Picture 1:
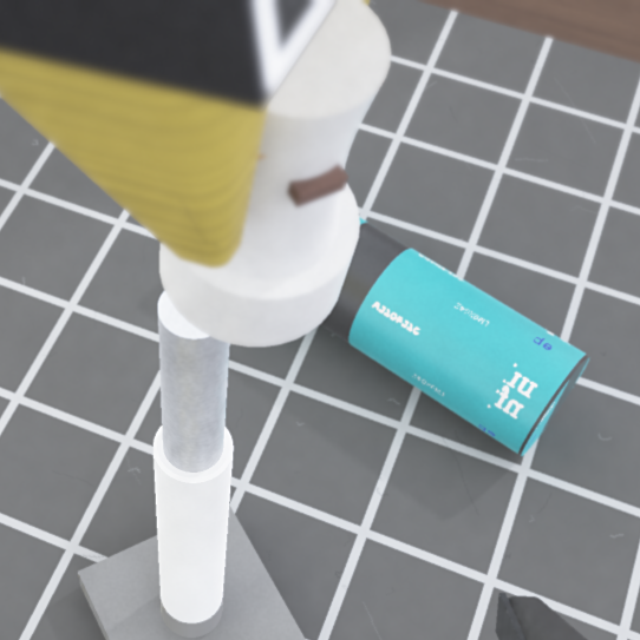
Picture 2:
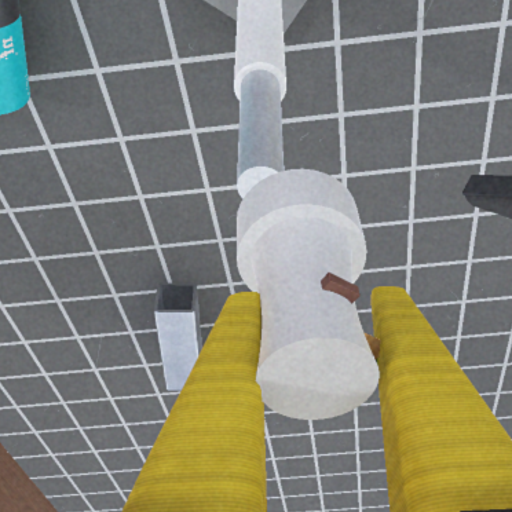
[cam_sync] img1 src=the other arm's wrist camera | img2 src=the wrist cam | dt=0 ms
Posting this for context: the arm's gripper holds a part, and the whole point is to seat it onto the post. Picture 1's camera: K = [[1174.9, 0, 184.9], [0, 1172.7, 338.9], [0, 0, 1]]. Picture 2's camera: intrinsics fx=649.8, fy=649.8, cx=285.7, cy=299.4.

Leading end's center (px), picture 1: (250, 267)
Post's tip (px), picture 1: (194, 307)
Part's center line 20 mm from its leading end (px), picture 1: (273, 158)
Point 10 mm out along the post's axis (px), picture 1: (195, 263)
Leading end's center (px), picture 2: (297, 220)
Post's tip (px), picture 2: (260, 186)
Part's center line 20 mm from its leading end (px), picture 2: (307, 299)
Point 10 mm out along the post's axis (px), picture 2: (261, 217)
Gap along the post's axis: 23.8 mm
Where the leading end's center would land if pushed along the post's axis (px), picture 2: (292, 141)
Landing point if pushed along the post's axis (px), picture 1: (242, 376)
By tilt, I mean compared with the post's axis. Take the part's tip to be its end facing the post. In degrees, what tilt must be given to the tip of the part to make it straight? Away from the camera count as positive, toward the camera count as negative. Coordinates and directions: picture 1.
-3.9°
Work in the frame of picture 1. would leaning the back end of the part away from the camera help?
yes
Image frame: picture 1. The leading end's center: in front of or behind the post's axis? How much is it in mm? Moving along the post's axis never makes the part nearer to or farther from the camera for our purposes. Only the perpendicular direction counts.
In front, 10.5 mm
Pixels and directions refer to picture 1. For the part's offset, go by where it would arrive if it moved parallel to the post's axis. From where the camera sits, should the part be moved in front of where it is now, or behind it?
behind
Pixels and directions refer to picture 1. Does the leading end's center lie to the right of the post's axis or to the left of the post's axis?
Right
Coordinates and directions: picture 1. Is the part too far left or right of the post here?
right
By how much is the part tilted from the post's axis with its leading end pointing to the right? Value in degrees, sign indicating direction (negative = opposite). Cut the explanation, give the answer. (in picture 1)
-3.8
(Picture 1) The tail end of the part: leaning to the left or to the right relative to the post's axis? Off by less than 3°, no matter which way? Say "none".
Right
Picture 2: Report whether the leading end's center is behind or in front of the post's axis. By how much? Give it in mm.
In front, 10.6 mm
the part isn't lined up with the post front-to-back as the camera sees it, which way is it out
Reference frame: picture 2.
forward, toward the camera
